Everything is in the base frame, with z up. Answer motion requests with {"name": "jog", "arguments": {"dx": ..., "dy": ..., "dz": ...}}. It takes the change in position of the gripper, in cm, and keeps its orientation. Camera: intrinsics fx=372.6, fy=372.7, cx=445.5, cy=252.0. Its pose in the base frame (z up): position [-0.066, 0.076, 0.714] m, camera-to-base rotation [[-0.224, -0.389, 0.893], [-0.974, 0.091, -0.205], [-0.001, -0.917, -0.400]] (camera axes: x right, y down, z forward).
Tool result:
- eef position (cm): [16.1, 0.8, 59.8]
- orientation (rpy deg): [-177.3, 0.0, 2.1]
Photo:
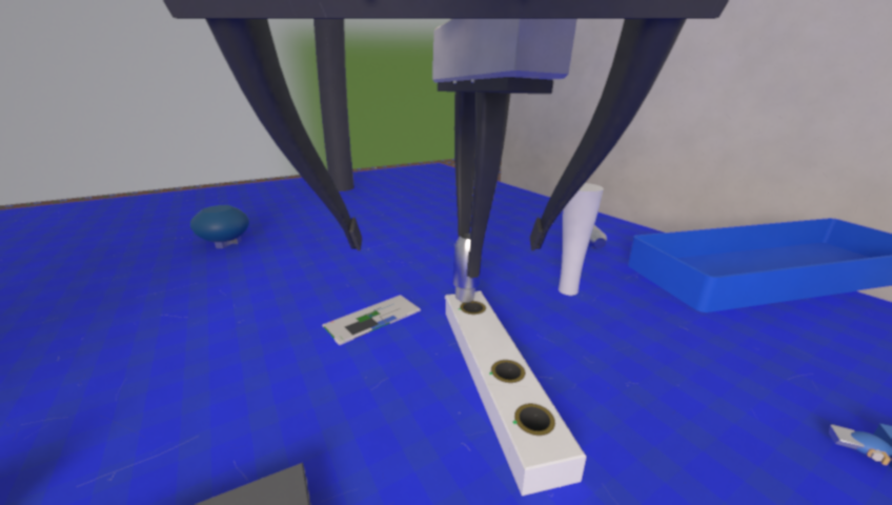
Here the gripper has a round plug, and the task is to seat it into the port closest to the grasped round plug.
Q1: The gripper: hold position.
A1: {"name": "jog", "arguments": {"dx": 0.0, "dy": 0.0, "dz": 0.0}}
